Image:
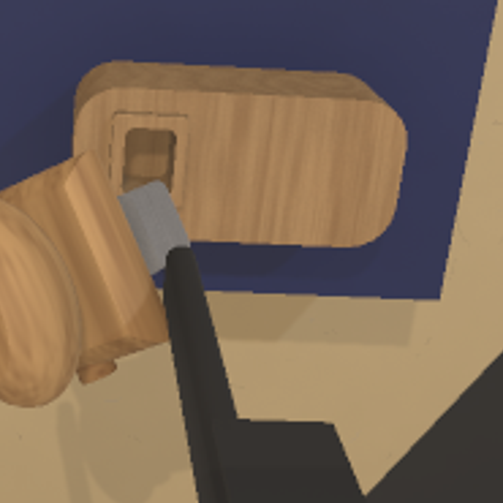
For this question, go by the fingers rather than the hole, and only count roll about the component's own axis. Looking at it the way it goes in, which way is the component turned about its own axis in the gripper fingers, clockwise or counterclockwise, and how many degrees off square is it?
30° counterclockwise

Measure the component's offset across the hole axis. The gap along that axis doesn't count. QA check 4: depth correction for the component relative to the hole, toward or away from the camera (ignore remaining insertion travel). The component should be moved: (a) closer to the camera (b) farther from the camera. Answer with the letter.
a

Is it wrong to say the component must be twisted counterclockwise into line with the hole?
Yes

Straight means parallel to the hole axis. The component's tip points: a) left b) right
b

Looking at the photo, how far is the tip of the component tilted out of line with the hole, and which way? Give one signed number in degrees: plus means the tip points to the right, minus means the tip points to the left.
25°

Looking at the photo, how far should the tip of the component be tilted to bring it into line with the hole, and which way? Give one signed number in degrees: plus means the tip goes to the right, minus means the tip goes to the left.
-25°

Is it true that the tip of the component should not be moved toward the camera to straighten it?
No

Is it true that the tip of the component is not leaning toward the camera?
Yes

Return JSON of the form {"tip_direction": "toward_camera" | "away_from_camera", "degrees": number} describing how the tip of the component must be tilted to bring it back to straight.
{"tip_direction": "toward_camera", "degrees": 16}
